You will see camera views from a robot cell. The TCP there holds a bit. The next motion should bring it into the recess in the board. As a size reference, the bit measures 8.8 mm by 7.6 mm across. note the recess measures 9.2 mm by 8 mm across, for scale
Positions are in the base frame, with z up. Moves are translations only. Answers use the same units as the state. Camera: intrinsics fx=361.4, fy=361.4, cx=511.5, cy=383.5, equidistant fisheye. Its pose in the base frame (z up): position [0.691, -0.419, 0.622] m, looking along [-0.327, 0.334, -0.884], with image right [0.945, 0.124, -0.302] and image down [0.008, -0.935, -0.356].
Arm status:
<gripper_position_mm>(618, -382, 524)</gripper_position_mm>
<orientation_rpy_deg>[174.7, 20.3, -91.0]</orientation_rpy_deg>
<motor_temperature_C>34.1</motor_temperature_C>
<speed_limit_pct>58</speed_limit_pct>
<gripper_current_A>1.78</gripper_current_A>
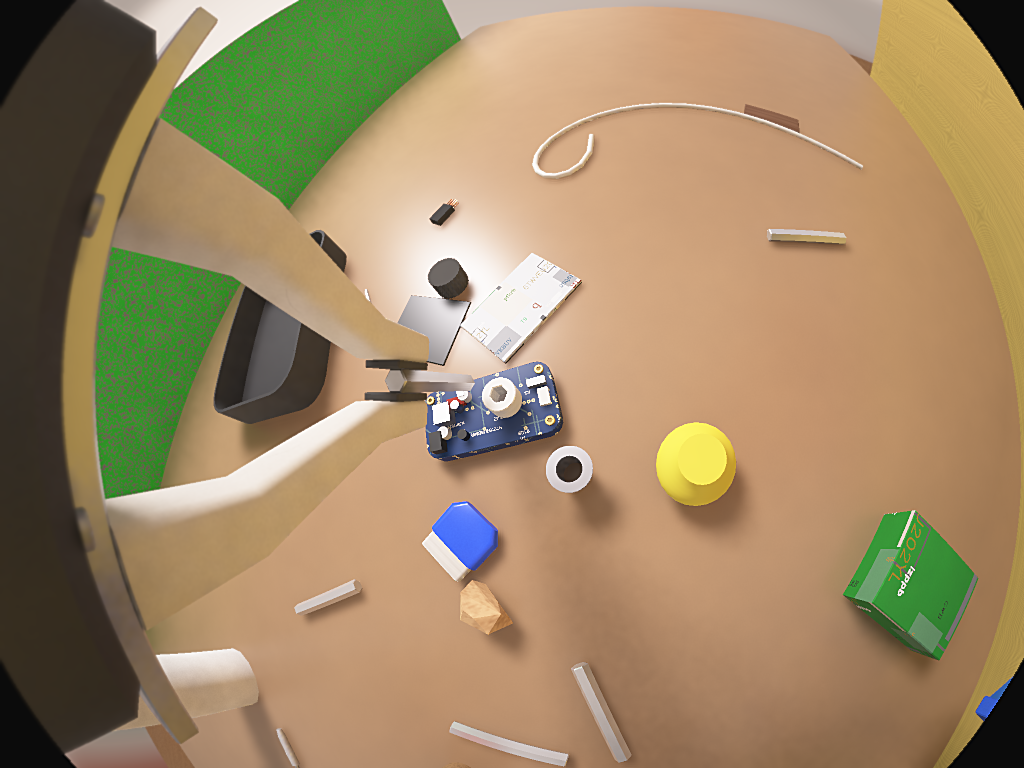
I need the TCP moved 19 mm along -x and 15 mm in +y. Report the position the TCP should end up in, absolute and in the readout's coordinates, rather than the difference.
(599, -367, 524)
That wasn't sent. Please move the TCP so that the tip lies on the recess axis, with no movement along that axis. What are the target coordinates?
(631, -384, 524)
